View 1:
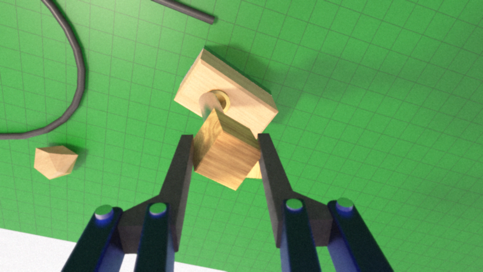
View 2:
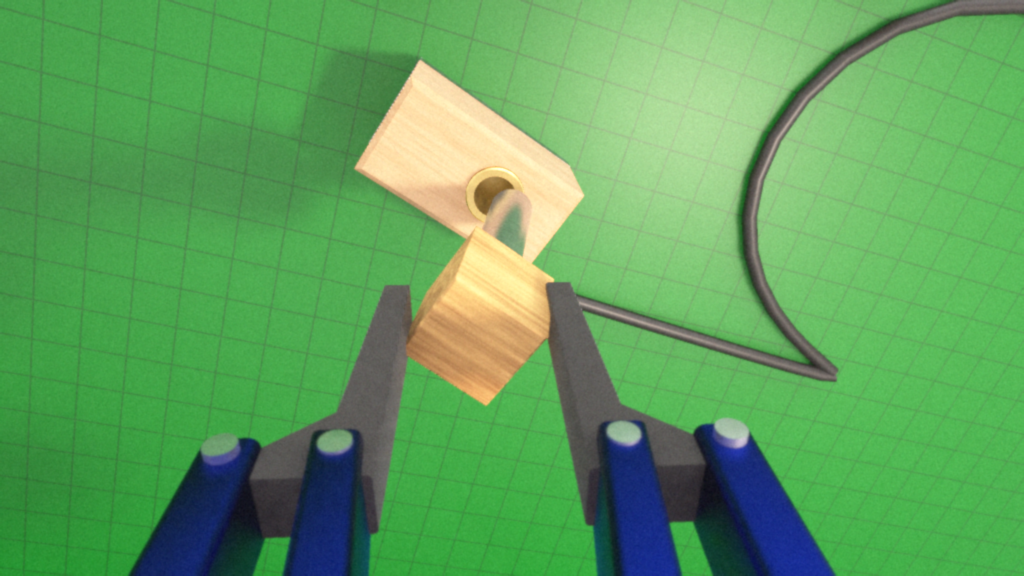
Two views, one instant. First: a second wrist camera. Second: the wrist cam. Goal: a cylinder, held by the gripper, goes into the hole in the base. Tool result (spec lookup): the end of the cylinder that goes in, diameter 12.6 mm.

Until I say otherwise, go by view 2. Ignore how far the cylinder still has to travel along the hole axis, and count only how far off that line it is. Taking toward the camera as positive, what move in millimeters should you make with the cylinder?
3.2 mm

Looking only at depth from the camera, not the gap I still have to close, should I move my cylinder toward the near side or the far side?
Toward the near side.

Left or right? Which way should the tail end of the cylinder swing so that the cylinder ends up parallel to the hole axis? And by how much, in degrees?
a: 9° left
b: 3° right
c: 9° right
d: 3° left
c

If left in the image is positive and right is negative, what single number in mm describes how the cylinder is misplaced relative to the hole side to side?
-4.7 mm

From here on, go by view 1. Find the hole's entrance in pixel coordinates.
(216, 103)

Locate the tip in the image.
(208, 100)

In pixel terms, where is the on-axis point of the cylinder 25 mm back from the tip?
(213, 115)

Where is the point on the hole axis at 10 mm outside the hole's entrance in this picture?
(216, 108)

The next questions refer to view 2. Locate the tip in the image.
(512, 207)

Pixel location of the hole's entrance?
(495, 197)

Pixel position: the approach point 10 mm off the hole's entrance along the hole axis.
(496, 208)

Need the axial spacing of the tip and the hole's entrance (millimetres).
2.2

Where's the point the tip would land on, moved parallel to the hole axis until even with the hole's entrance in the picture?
(511, 204)

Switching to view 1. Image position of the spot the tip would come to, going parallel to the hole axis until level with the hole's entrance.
(208, 99)
